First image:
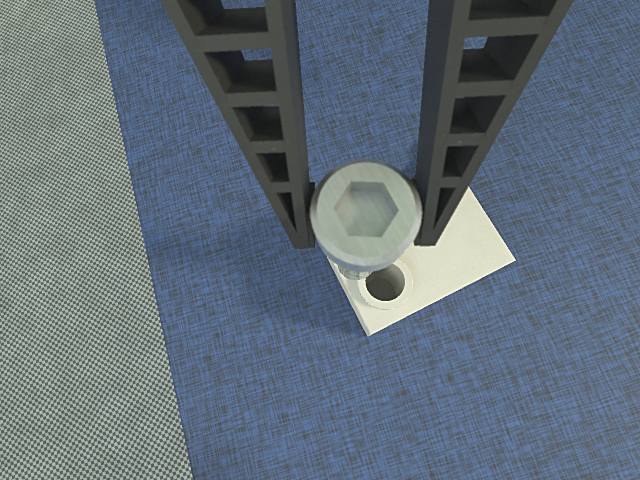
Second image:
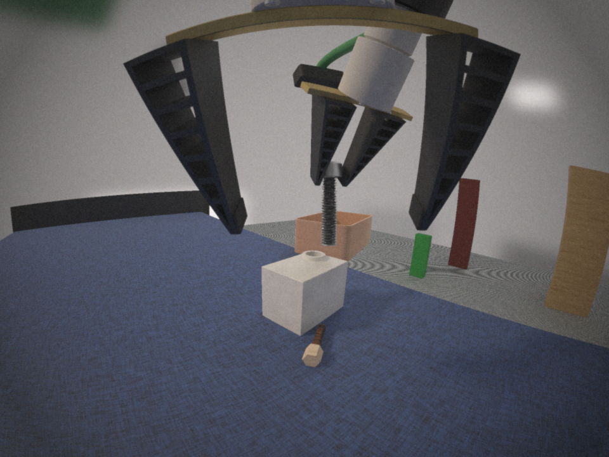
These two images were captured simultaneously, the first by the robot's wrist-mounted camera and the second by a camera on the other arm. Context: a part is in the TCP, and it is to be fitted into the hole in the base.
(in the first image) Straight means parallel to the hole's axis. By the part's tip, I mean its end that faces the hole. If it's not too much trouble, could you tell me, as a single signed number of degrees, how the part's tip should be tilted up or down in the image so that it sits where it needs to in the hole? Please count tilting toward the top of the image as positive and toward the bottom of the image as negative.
-3°

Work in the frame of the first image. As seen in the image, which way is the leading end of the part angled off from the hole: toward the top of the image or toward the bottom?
top

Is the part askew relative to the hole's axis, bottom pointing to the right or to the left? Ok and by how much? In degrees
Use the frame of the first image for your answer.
left, 2°

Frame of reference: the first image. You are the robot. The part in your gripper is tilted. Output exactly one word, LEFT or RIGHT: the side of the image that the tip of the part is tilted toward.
LEFT

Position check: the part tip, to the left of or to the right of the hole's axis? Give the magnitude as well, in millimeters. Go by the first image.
left, 15.4 mm

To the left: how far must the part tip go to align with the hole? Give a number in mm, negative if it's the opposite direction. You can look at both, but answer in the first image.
-15.4

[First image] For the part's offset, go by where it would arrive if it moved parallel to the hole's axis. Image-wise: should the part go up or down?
Down
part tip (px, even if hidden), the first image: (355, 261)
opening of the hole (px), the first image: (385, 281)
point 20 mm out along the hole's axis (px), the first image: (387, 275)
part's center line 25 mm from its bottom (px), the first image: (357, 253)
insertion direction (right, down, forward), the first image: [0.09, 0.24, 0.97]
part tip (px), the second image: (328, 244)
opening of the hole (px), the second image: (313, 253)
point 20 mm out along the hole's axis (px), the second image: (314, 238)
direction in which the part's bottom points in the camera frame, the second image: [0.00, 0.99, 0.17]
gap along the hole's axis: 13.3 mm
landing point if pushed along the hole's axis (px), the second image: (327, 254)
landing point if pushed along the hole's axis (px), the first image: (355, 266)
